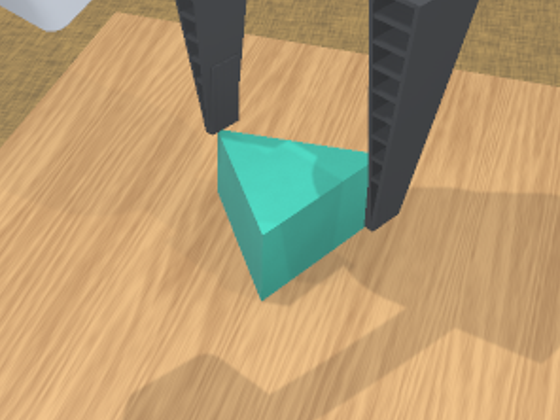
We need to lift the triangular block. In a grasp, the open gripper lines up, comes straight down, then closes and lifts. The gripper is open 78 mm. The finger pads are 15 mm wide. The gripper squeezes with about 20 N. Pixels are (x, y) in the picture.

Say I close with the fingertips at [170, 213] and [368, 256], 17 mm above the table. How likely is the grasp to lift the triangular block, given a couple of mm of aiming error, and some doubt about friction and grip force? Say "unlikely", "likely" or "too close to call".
too close to call
